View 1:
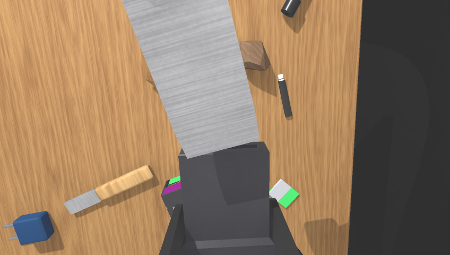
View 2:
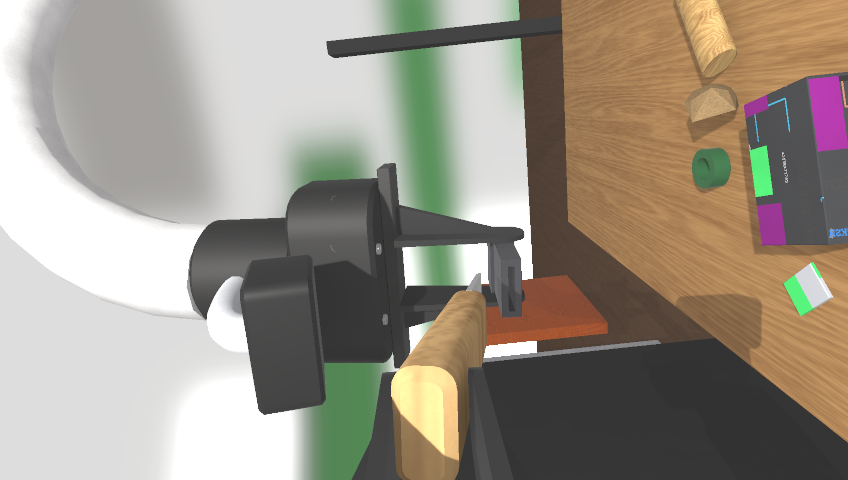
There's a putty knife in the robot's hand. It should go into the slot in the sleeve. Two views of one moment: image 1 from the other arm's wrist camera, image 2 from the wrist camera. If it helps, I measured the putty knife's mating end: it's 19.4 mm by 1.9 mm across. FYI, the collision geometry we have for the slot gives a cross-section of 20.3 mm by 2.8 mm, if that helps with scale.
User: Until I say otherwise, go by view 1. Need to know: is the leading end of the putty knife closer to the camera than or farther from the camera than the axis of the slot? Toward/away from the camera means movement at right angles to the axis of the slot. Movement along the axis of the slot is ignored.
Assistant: Closer
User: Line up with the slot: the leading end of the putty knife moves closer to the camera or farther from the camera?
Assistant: Farther
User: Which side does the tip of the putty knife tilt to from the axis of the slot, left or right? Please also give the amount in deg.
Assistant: Right, 13°
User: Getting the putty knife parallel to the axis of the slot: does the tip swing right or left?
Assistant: Left
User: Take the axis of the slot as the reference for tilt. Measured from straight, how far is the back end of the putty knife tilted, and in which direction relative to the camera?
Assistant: 9°, toward the camera
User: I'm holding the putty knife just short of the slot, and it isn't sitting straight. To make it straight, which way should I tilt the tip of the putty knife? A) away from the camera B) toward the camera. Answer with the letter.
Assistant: B
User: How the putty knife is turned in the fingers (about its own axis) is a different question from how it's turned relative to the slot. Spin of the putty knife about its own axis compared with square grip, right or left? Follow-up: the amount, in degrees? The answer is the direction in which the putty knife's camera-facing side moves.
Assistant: Left, 2°
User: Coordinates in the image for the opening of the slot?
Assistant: [223, 147]
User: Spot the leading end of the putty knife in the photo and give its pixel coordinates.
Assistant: [223, 148]
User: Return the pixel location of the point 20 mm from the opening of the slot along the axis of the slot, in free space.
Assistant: [220, 80]
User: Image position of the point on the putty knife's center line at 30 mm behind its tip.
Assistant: [182, 21]
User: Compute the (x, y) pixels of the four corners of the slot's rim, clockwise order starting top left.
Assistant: [190, 147], [256, 144], [258, 147], [189, 150]
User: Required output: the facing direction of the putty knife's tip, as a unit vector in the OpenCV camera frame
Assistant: [0.26, 0.88, 0.39]
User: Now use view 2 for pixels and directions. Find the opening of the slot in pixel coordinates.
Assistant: [511, 289]
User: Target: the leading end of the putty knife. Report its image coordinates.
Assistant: [480, 294]
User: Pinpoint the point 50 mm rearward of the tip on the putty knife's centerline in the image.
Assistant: [468, 323]
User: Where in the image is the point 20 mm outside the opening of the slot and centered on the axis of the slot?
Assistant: [519, 309]
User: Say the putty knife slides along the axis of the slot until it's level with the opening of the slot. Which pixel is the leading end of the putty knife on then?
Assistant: [479, 290]
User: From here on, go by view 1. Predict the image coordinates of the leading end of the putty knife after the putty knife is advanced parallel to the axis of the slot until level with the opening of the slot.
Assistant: [224, 166]
